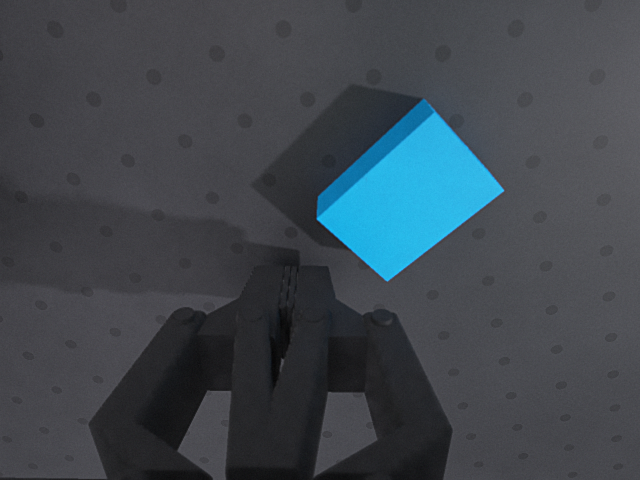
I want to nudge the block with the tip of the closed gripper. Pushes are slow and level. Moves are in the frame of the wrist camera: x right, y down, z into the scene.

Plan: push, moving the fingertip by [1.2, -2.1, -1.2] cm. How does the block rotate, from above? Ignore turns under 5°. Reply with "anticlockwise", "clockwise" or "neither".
clockwise

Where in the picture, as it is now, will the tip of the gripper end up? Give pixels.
[339, 212]

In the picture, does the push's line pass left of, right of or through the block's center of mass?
Left of it
